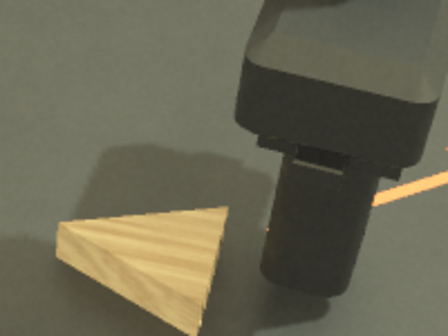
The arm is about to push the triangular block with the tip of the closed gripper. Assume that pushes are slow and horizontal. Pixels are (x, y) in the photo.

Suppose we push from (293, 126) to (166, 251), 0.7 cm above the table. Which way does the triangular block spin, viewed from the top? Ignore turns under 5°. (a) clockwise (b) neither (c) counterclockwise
a
